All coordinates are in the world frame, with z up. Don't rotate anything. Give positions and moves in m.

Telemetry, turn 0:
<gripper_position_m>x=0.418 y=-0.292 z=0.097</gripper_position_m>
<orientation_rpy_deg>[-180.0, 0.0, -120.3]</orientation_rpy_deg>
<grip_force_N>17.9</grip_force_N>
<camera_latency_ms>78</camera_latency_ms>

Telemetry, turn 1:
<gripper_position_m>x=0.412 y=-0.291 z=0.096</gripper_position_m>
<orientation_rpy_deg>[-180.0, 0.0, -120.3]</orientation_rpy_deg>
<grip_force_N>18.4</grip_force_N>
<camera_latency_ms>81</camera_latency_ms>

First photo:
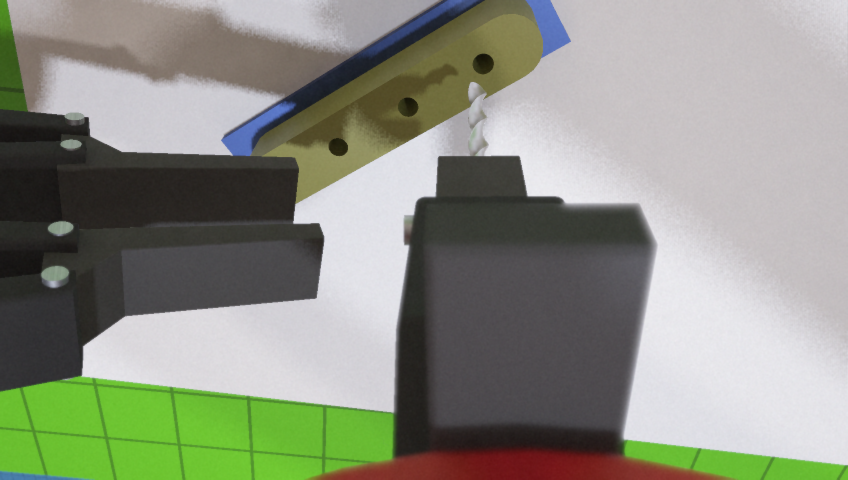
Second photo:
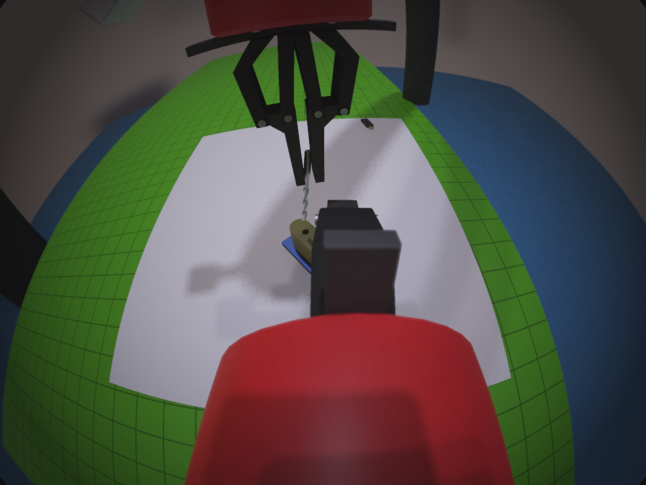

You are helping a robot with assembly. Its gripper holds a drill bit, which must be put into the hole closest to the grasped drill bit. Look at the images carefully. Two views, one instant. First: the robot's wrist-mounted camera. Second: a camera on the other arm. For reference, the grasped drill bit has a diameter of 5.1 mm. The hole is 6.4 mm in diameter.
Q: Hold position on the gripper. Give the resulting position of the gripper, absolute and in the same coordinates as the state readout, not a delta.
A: x=0.412 y=-0.291 z=0.096
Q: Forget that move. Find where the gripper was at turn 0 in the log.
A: x=0.418 y=-0.292 z=0.097
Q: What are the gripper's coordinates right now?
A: x=0.412 y=-0.291 z=0.096
